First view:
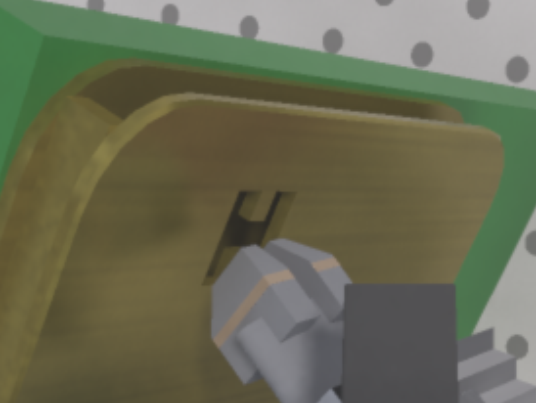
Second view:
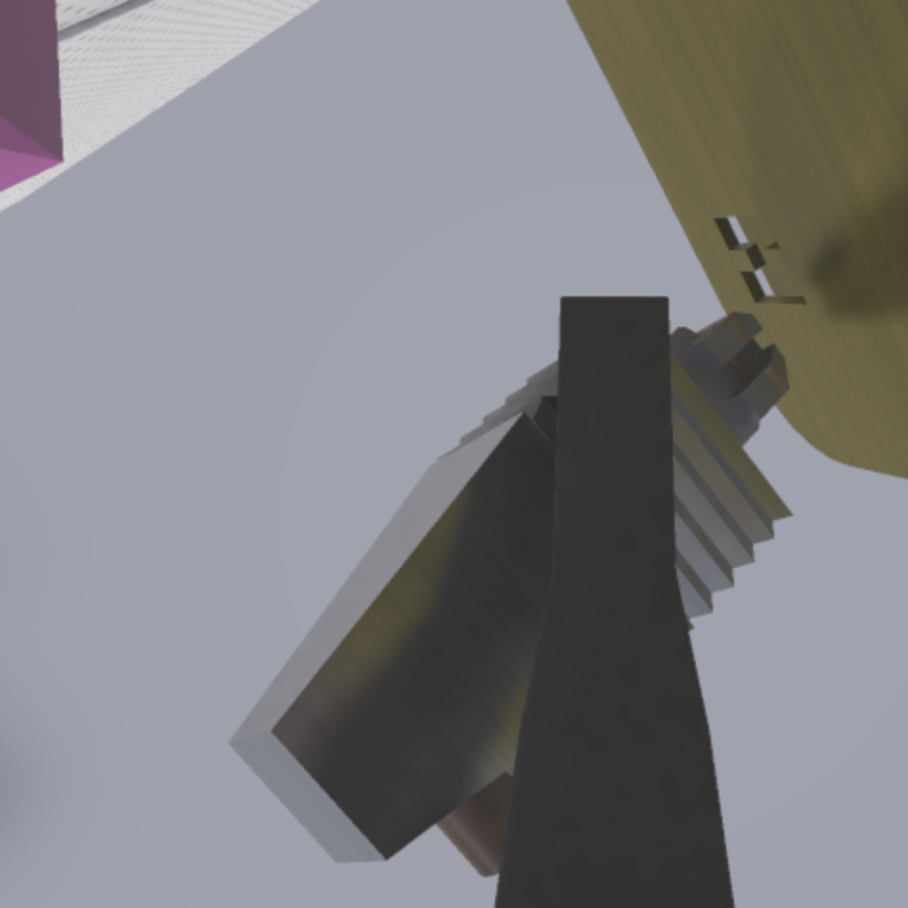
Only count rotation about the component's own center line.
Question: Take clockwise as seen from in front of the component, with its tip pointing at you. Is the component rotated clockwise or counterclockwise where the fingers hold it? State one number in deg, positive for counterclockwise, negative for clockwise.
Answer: 32

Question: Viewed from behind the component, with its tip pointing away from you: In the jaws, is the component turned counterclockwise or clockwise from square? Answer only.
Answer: clockwise
